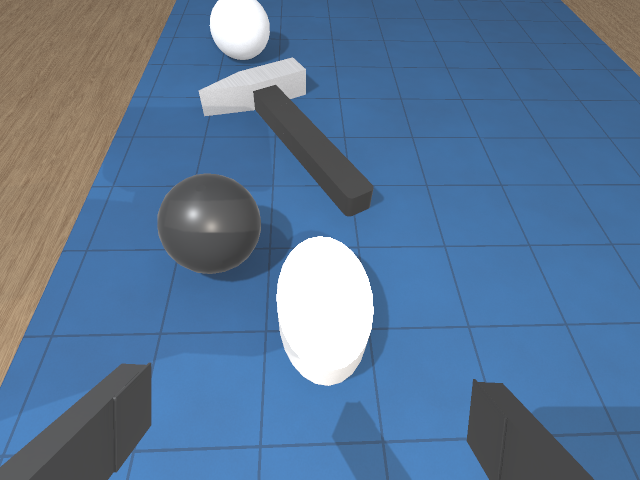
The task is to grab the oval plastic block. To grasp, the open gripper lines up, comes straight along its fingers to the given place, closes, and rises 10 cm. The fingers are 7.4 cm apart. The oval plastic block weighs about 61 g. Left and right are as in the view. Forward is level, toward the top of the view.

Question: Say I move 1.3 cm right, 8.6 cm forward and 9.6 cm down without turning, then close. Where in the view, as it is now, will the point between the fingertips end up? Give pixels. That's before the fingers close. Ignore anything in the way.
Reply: (333, 292)

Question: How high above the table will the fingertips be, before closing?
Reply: 1.0 cm

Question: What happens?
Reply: It's held firmly, and lifts cleanly.

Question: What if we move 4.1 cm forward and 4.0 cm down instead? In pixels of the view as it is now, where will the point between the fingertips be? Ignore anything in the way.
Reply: (310, 318)

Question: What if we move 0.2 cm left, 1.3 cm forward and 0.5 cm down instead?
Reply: (304, 356)

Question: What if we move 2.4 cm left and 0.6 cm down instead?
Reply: (211, 408)

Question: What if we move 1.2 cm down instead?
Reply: (310, 415)

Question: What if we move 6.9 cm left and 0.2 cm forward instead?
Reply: (12, 389)

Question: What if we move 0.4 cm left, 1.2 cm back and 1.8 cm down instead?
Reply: (292, 471)
